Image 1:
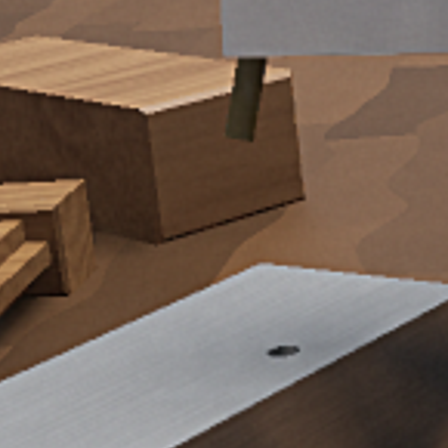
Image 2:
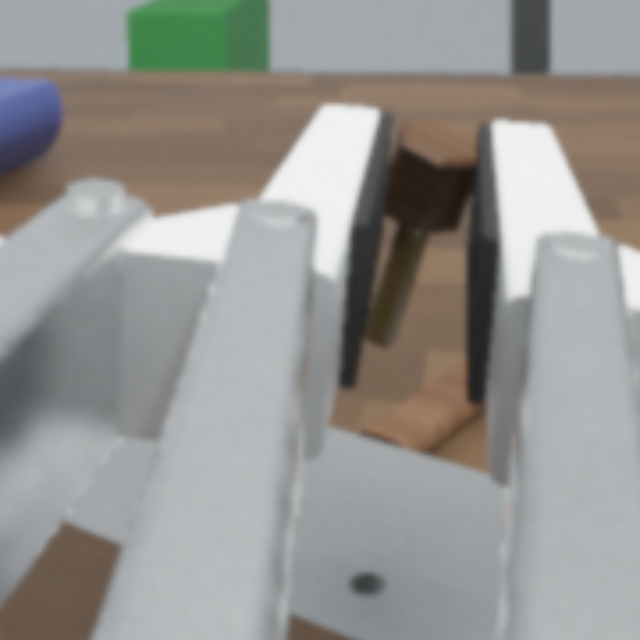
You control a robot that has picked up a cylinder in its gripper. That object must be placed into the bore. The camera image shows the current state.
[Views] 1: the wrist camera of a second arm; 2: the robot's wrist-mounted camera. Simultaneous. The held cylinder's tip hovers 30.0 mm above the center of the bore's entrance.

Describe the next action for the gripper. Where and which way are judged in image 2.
Swing the cylinder's rear end 15° left and 15° farther from the camera, pivoting on its lower end. Shift the cylinder 1.8 mm left and 3.0 mm closer to the camera. Then push it straight in.
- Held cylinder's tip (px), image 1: [238, 139]
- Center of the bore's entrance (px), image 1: [283, 351]
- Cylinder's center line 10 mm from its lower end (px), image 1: [251, 66]
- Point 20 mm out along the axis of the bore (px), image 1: [267, 212]
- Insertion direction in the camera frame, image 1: [0.09, 0.96, 0.27]
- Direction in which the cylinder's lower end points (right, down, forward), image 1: [-0.17, 0.99, 0.03]
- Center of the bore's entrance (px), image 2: [367, 584]
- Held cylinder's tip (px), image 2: [379, 336]
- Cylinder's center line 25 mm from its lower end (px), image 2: [435, 159]
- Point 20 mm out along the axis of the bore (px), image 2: [365, 427]
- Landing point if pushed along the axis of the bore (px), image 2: [381, 569]
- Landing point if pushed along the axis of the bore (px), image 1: [263, 348]
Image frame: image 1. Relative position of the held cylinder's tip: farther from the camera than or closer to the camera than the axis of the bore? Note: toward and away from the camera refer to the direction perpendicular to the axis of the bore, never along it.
Farther
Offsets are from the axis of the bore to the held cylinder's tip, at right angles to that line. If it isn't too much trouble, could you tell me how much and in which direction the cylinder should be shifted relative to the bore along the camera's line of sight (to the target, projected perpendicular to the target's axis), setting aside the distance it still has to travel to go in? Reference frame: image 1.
2.3 mm toward the camera
